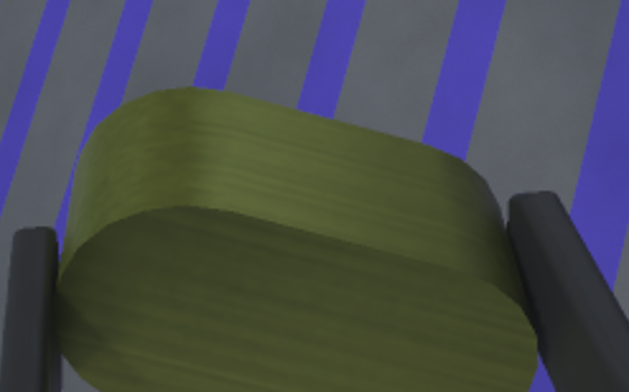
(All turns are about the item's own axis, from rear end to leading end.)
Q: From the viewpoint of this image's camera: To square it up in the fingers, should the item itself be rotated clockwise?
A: No
